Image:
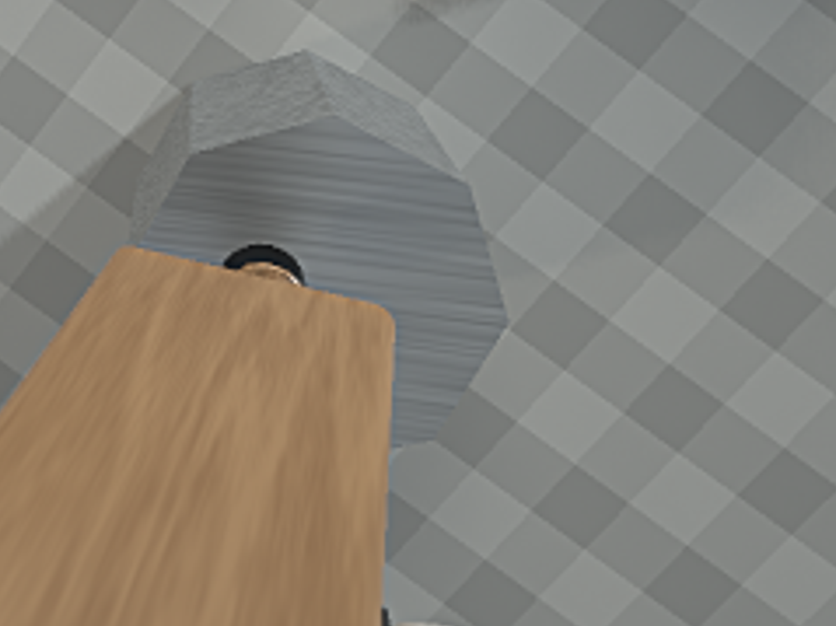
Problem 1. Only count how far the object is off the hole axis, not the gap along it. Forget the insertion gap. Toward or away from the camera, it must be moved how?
Away from the camera
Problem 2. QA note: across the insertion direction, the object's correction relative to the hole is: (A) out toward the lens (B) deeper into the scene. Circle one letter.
B
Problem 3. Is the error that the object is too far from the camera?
No
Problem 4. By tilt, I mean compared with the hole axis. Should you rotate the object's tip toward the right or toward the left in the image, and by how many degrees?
Toward the left, 11°
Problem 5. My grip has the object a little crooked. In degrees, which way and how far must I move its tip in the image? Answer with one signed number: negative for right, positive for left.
11°
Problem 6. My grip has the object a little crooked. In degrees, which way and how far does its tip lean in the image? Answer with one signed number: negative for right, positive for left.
-11°
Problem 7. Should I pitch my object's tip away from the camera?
No.
